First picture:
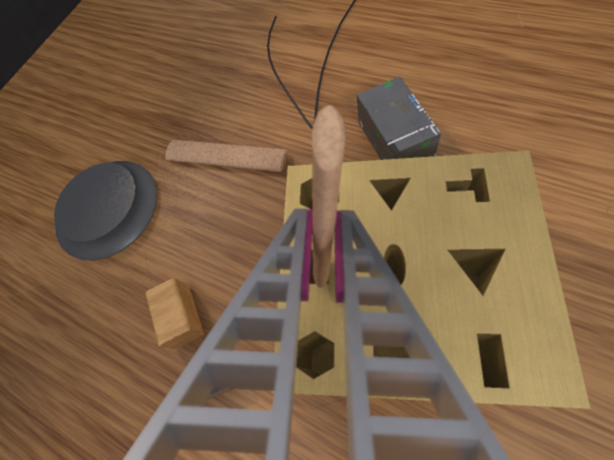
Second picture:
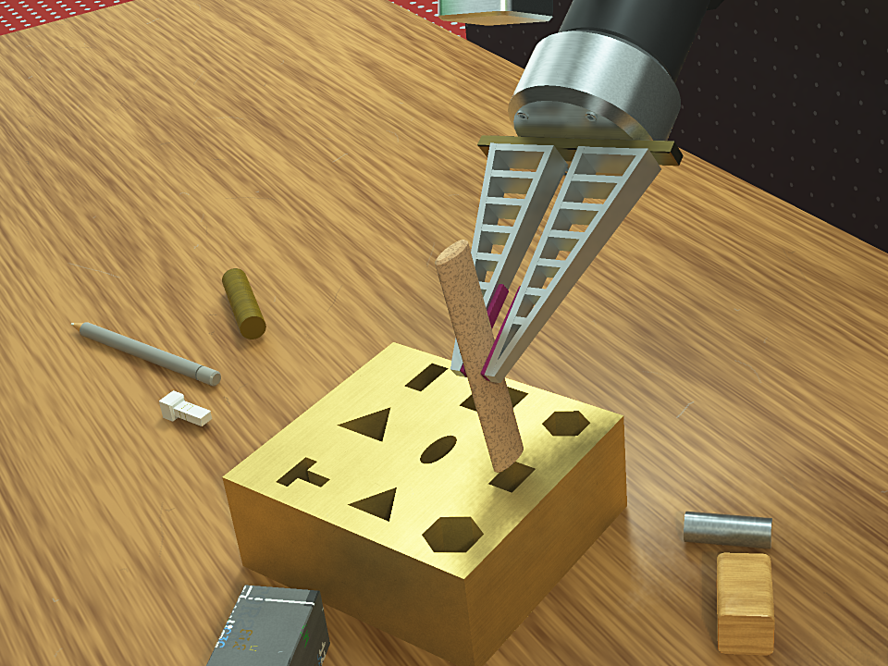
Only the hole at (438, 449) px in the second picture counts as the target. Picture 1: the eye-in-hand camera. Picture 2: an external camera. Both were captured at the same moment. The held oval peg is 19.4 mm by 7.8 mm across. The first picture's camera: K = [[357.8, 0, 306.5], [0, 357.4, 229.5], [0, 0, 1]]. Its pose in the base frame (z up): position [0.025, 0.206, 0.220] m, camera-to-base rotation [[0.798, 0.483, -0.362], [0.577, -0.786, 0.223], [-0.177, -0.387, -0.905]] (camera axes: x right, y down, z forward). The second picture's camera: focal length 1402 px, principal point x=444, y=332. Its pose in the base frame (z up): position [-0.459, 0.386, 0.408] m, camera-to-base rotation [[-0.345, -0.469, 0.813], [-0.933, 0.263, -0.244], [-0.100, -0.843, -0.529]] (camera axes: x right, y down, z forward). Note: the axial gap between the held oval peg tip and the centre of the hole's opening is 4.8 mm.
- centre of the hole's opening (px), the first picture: x=394, y=265
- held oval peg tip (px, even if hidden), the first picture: x=321, y=269
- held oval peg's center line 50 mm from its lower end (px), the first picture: x=323, y=224
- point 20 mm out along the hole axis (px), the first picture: x=396, y=251
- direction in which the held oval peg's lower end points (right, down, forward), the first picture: [0.02, 0.42, 0.91]
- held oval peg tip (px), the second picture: x=509, y=461
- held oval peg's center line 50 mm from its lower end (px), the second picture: x=481, y=358
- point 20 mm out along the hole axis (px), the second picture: x=433, y=411
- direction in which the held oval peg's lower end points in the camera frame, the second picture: [0.25, 0.85, 0.46]
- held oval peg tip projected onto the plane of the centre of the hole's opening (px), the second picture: x=510, y=470
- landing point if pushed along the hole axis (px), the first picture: x=322, y=272
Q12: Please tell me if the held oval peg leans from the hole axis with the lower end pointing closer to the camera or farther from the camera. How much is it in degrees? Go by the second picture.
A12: closer, 4°
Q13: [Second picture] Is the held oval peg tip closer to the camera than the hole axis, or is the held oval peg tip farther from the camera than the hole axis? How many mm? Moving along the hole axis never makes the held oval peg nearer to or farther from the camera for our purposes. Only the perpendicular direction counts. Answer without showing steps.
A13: closer, 19.7 mm
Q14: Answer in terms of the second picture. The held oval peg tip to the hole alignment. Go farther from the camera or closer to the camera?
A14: farther
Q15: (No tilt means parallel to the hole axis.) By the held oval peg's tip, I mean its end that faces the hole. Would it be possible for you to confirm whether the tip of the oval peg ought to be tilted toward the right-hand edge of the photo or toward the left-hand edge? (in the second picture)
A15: It ought to be tilted toward the left-hand edge.
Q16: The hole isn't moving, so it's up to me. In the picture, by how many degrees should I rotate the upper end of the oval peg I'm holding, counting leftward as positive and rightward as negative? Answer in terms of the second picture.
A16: -8°
